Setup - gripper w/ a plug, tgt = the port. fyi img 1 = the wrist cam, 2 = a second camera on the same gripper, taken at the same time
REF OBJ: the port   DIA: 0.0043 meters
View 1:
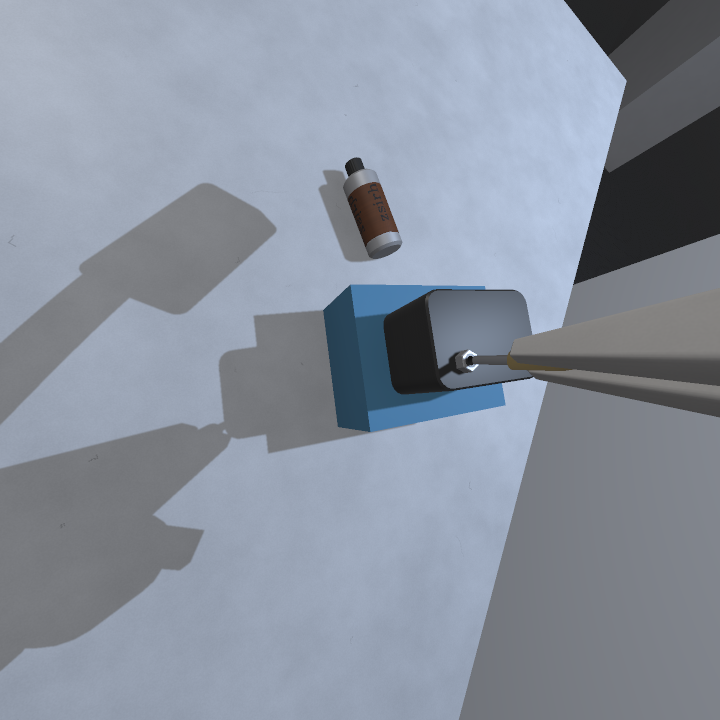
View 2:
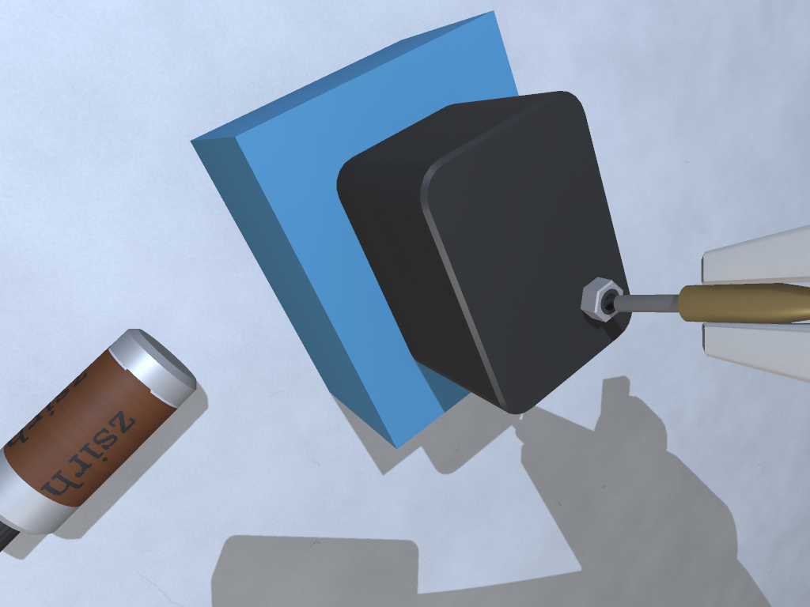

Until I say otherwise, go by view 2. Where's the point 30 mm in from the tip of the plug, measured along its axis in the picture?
x=746, y=303

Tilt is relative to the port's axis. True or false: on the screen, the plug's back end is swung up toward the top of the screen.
True

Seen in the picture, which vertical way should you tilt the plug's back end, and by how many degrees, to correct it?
Down, 12°

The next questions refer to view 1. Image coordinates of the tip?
x=474, y=360

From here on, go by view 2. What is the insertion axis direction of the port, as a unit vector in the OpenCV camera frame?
[-0.50, -0.21, 0.84]

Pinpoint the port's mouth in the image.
x=610, y=301

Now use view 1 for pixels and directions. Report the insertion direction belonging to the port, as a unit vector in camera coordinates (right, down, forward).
[-0.40, 0.14, 0.91]

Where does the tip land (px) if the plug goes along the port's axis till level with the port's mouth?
x=470, y=360

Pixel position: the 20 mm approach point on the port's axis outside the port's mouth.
x=507, y=353

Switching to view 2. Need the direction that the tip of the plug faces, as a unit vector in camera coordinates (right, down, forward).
[-0.55, 0.00, 0.83]

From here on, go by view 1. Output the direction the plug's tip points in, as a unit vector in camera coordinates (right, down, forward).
[-0.55, 0.00, 0.83]

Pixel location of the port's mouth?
x=470, y=360

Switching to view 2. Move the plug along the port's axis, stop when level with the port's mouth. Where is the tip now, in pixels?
x=610, y=301

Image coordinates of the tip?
x=616, y=303

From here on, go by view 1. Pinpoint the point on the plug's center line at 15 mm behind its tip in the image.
x=505, y=360
